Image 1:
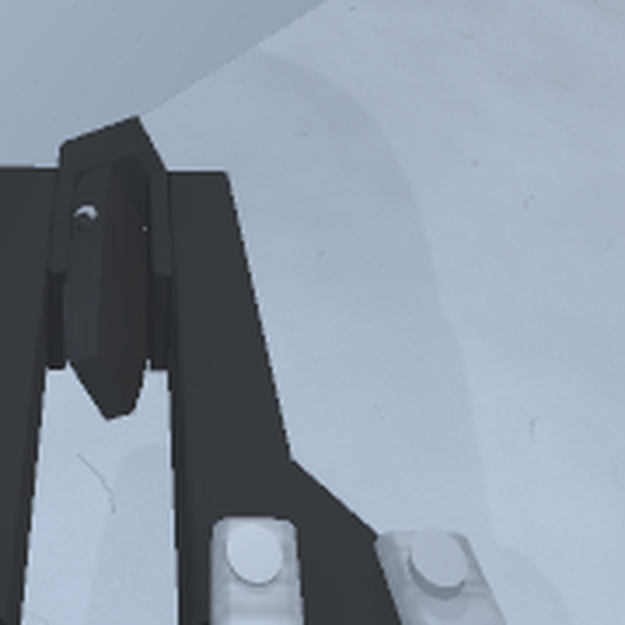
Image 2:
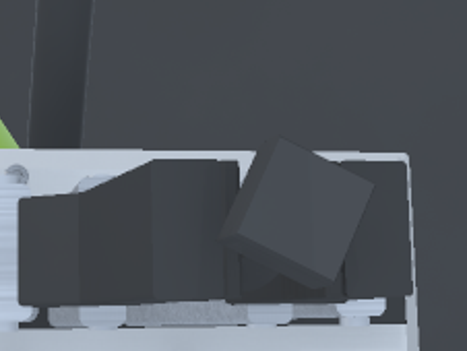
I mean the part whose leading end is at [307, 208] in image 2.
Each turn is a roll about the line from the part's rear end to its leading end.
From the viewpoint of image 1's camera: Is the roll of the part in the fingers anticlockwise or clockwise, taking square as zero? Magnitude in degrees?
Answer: 26° anticlockwise
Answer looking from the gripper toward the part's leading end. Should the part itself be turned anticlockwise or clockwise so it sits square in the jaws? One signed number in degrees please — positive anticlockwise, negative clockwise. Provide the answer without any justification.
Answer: -26
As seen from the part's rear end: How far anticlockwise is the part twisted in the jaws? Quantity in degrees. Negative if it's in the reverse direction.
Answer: 26
